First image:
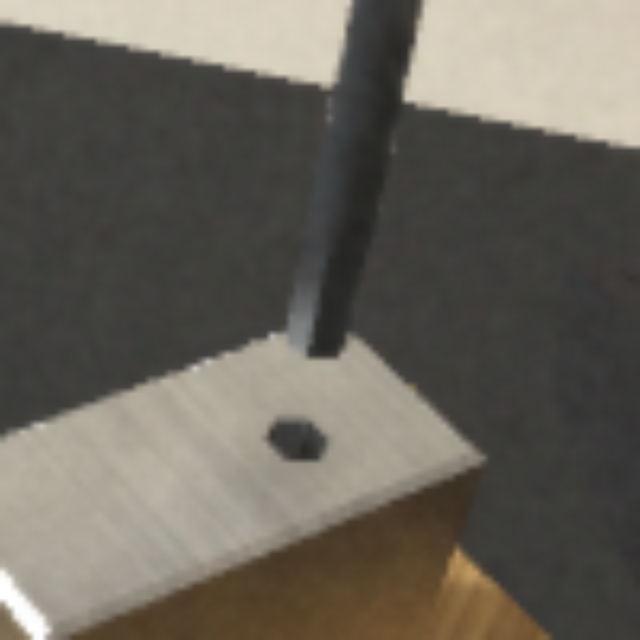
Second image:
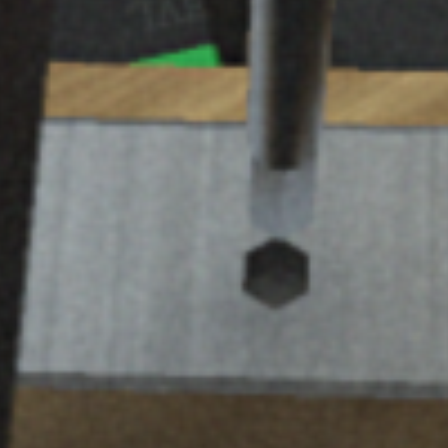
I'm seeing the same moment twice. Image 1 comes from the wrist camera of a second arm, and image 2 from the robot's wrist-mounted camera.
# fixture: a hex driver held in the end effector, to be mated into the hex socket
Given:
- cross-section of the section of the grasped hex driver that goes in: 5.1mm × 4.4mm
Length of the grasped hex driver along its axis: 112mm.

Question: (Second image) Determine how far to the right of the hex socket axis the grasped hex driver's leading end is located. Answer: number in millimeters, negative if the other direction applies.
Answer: +1
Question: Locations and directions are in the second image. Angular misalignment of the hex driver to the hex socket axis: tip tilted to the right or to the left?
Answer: left
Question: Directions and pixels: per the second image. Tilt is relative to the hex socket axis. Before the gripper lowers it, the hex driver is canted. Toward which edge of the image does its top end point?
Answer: Right
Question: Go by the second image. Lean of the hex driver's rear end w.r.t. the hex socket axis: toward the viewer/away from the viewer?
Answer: away
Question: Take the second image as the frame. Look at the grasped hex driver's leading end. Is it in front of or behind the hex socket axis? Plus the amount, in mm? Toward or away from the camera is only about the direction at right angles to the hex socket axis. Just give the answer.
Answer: behind, 1 mm
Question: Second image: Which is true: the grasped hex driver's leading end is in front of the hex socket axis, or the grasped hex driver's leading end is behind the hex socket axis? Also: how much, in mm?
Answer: behind, 1 mm
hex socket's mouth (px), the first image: [297, 439]
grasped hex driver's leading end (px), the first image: [315, 344]
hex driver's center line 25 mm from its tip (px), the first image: [373, 66]
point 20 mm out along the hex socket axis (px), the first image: [352, 251]
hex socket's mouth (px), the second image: [276, 272]
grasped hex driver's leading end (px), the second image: [279, 207]
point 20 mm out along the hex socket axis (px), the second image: [268, 167]
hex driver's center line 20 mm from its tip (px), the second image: [288, 57]
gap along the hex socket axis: 9 mm
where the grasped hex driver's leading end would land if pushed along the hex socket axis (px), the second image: [282, 254]
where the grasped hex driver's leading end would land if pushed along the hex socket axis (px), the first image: [291, 427]
